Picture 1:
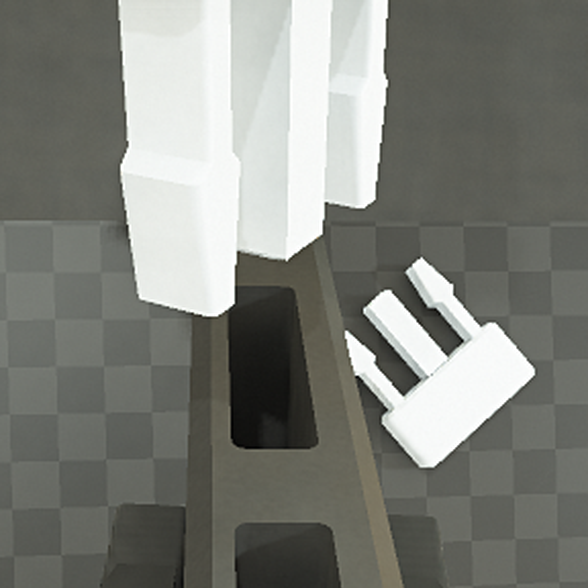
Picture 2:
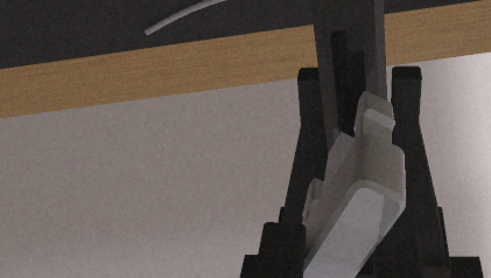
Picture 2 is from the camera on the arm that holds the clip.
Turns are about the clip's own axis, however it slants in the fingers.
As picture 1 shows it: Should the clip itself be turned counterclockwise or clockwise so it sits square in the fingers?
counterclockwise
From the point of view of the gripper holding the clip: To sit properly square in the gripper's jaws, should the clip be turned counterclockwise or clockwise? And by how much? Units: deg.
counterclockwise, 23°
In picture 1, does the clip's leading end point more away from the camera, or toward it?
away
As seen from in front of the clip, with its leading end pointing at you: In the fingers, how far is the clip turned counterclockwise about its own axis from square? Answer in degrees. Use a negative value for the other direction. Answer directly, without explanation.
23
